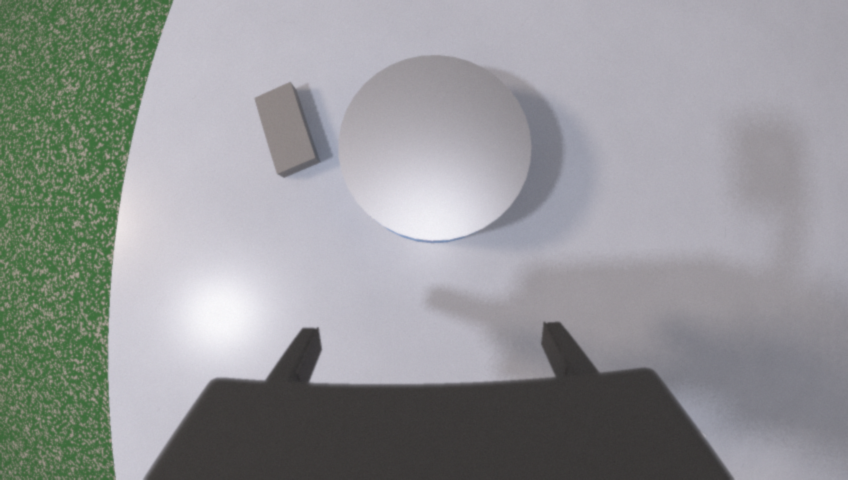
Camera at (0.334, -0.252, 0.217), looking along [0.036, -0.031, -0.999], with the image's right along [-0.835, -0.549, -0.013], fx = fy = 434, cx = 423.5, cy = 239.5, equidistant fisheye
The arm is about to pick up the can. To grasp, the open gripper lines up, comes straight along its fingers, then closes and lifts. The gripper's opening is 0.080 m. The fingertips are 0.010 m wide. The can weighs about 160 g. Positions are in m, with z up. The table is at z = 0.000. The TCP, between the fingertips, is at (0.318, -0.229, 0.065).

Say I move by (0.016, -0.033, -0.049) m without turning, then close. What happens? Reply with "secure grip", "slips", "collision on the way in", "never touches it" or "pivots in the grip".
slips

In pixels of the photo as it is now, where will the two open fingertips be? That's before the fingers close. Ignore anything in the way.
(355, 243) and (524, 239)

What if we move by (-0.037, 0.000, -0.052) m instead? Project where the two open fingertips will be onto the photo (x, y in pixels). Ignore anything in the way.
(411, 361) and (573, 353)

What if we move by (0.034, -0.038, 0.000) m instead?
(300, 200) and (521, 194)

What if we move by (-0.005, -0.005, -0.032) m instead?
(355, 322) and (539, 317)
